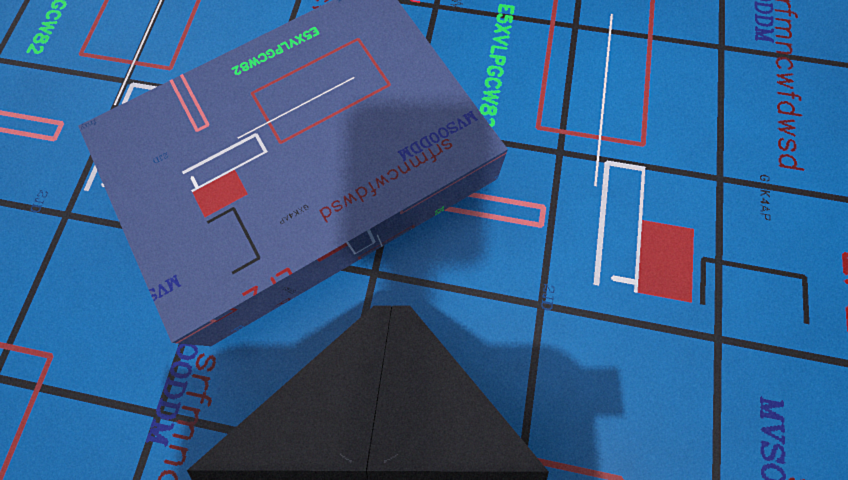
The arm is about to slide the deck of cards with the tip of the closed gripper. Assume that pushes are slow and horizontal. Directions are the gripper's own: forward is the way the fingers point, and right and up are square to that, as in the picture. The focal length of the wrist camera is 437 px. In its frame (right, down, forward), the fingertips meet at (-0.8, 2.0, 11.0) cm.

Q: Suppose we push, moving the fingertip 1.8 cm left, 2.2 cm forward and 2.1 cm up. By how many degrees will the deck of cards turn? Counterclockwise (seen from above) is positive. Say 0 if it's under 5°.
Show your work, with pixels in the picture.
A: The push goes from (393, 318) to (327, 206).
In the picture, it goes mostly up.
The center of mass is at (299, 153). Projected to the push's height, it's at (295, 147).
The push's line passes through the center of mass.
Pushing up, through the center of mass, slides it with almost no turn.
Answer: 0

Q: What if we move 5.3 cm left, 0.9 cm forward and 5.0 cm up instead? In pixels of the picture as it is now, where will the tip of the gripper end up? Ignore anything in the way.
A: (137, 111)
